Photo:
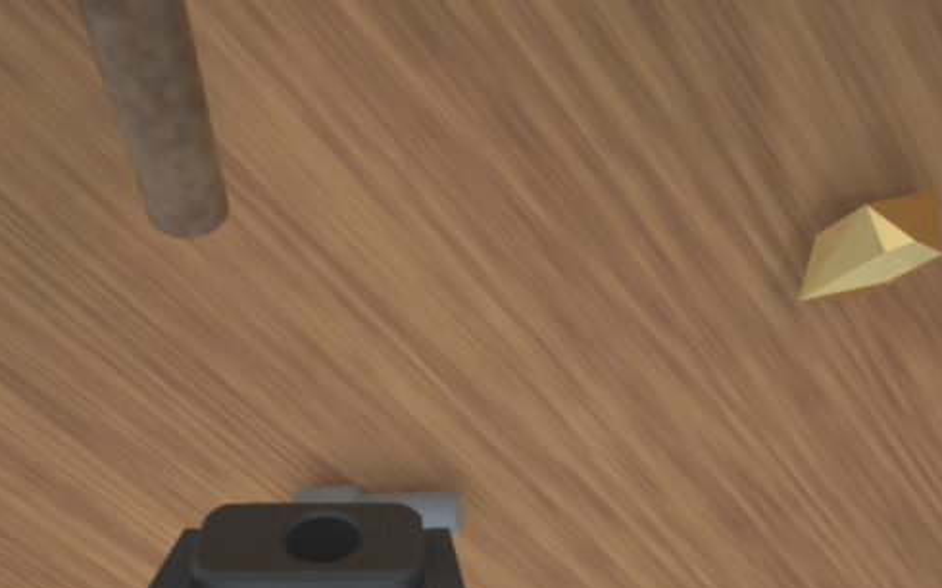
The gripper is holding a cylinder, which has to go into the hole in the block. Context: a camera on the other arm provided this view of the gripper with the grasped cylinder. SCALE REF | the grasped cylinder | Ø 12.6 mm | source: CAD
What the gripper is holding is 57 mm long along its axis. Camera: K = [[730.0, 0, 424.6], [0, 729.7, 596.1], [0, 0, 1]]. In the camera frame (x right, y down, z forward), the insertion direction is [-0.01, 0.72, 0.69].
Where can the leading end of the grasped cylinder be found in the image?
[189, 214]
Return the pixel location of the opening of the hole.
[322, 535]
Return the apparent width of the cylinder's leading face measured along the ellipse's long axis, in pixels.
71
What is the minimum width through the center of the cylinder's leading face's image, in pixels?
47
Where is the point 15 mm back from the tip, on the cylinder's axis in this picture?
[162, 116]
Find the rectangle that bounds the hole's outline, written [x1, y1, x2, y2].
[285, 513, 359, 559]
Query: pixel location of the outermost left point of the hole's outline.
[285, 540]
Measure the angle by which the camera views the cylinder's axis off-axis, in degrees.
53
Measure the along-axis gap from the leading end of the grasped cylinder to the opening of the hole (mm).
53.9
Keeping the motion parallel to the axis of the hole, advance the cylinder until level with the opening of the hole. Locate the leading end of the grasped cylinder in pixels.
[244, 498]
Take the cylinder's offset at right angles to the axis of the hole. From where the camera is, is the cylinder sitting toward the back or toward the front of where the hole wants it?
back
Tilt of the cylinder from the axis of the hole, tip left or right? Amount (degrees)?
3° right
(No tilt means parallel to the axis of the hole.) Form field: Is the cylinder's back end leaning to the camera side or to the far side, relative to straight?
The back end leans 21° to the camera side.
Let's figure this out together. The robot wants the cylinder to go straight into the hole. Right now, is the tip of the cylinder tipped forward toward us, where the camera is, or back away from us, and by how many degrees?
Back away from us, 21 degrees.
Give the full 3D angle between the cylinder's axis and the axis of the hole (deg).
21
